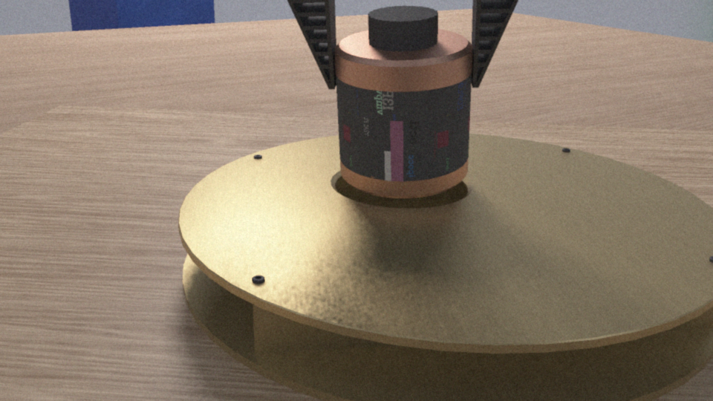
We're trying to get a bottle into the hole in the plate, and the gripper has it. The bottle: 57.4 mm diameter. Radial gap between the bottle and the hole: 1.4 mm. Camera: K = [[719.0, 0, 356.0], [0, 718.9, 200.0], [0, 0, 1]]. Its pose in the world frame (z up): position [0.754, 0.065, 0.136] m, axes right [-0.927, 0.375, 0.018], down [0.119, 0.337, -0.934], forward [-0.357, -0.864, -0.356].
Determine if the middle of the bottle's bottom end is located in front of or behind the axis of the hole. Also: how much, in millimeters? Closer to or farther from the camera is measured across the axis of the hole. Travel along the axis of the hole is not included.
behind, 1 mm
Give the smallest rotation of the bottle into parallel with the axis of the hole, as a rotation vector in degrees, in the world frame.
[5, -5, 0]
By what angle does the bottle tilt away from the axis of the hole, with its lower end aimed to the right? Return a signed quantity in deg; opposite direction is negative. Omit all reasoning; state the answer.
3
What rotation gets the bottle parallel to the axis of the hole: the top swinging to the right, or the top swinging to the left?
right
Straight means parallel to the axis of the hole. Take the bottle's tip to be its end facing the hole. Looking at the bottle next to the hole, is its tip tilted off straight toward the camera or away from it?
Its tip is tilted off away from the camera.
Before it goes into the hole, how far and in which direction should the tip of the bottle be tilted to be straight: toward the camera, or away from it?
6° toward the camera
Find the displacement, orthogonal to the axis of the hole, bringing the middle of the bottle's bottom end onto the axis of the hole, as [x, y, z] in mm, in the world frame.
[1.4, 0.9, 0.0]
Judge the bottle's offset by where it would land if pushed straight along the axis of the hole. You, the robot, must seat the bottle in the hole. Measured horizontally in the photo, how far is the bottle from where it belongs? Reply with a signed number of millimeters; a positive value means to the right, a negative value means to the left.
+1 mm
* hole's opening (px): [401, 182]
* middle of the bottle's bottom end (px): [403, 171]
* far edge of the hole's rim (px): [402, 162]
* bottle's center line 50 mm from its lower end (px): [403, 63]
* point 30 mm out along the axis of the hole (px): [404, 117]
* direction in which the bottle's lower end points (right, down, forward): [0.03, 0.89, 0.45]
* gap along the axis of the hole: 5 mm
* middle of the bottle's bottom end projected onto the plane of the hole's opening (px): [403, 181]
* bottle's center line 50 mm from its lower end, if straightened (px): [408, 61]
